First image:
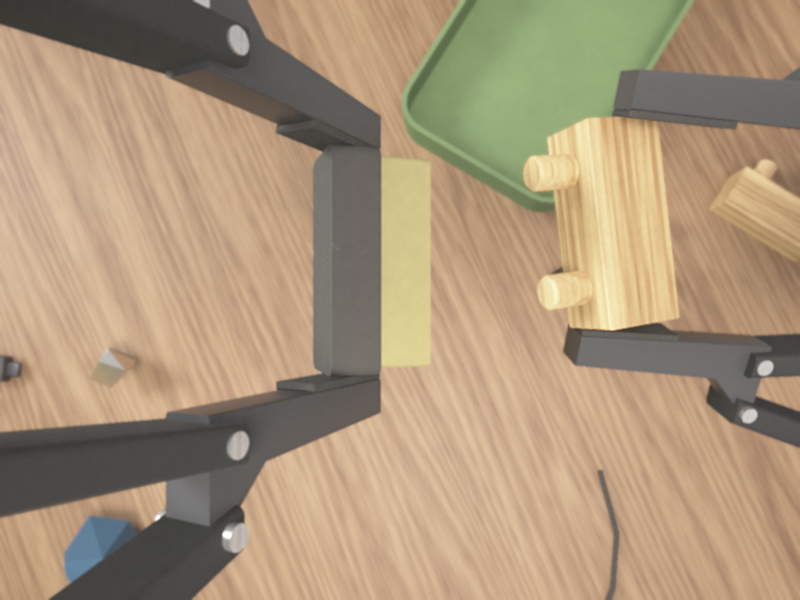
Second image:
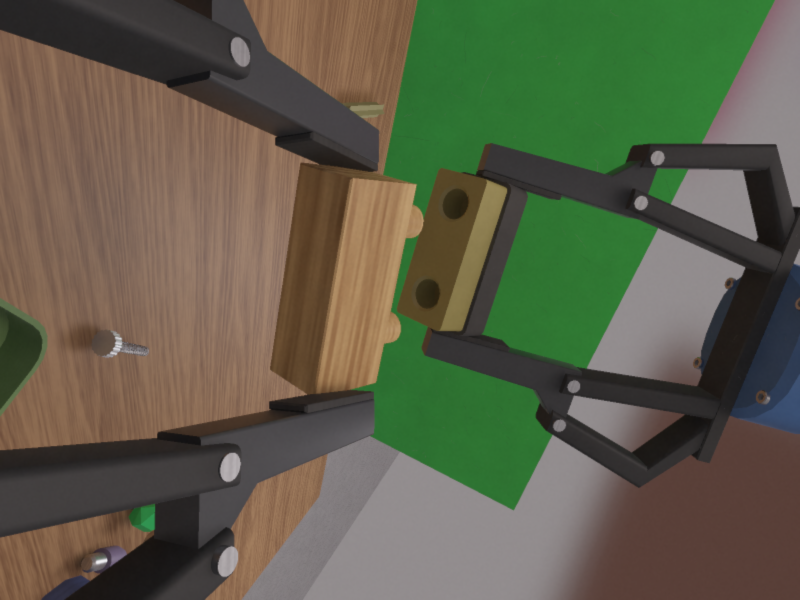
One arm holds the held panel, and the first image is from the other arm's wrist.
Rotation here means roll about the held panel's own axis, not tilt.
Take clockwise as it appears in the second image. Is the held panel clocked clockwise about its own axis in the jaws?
Yes
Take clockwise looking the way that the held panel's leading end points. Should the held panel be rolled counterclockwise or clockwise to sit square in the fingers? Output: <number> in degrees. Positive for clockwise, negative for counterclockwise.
-20
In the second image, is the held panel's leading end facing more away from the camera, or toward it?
Away
